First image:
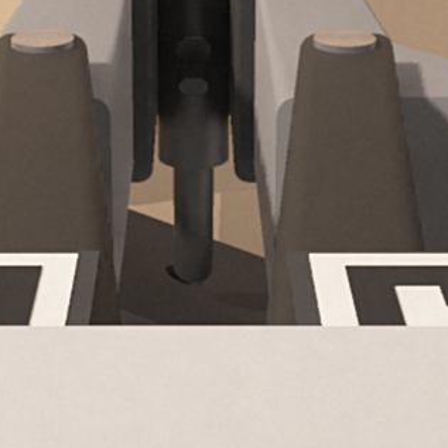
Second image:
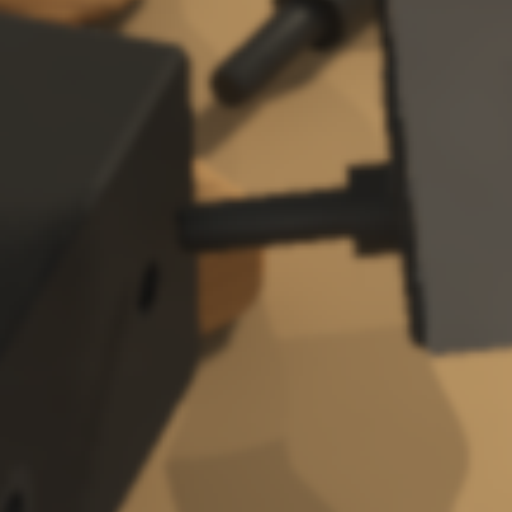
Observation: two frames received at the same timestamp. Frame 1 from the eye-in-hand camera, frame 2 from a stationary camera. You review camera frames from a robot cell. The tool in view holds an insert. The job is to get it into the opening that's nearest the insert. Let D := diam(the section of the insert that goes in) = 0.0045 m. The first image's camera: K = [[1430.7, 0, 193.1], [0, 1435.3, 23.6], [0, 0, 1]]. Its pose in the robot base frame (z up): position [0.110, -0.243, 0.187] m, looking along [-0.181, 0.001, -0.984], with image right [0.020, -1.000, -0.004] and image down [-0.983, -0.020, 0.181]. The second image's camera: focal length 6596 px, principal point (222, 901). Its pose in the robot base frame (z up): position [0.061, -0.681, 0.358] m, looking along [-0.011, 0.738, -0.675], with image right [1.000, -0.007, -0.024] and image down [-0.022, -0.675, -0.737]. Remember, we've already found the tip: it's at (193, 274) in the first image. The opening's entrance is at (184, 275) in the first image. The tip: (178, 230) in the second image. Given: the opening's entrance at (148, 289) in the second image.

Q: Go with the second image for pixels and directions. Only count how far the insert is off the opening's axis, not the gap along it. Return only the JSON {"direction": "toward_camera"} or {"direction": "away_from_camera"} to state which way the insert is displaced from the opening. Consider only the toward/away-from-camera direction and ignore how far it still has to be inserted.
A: {"direction": "toward_camera"}

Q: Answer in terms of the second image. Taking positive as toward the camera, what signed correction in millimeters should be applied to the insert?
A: -4.3 mm

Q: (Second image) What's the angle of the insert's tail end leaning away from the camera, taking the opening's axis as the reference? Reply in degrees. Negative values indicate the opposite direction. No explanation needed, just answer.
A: 13

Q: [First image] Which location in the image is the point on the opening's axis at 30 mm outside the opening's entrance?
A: (276, 42)

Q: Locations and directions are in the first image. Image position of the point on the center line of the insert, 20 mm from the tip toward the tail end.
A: (193, 106)

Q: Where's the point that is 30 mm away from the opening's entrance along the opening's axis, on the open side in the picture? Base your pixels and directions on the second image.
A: (493, 354)

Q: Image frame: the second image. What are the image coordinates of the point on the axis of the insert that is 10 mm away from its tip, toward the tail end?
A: (299, 217)

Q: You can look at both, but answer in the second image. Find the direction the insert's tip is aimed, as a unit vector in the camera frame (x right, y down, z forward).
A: [-0.99, 0.10, 0.06]

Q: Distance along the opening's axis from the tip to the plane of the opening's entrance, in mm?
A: 2.9 mm

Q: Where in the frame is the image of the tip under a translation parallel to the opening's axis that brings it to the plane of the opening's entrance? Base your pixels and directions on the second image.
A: (145, 224)

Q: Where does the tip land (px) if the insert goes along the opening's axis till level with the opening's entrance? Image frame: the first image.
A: (184, 297)

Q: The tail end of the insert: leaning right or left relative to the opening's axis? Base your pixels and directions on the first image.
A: left

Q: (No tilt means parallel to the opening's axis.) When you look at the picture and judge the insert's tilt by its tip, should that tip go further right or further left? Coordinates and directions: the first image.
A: The tip should go further left.
